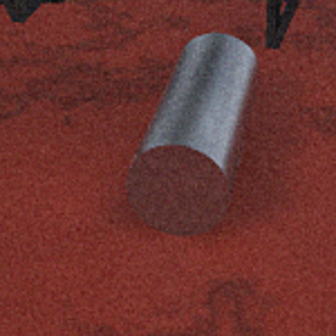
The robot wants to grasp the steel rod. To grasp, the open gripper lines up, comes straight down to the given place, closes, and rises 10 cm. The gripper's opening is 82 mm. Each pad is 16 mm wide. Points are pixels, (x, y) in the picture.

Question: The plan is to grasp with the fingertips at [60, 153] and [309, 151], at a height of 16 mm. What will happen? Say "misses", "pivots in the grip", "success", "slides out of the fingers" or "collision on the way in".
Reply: pivots in the grip
